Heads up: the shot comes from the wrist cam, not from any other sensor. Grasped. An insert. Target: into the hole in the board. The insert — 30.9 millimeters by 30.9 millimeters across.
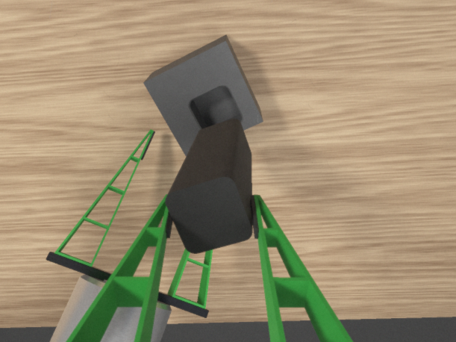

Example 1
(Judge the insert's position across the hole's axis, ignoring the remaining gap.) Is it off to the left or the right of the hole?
right
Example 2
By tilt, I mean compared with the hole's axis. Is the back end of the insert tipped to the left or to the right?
left
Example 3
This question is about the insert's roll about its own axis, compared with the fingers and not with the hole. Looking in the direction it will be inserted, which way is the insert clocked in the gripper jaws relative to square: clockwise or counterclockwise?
Counterclockwise
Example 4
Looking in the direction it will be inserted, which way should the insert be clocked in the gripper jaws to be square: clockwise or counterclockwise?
Clockwise
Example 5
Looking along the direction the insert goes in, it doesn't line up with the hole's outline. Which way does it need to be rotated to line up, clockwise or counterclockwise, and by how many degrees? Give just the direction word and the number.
counterclockwise 6
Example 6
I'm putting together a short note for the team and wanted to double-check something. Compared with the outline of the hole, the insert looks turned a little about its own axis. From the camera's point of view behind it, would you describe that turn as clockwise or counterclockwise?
Clockwise
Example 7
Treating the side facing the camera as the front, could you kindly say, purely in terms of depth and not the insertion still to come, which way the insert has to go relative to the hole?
Toward the front
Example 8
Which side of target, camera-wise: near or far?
Far.
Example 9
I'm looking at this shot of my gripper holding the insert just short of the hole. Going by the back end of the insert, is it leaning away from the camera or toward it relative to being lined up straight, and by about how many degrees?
Toward the camera, 5°
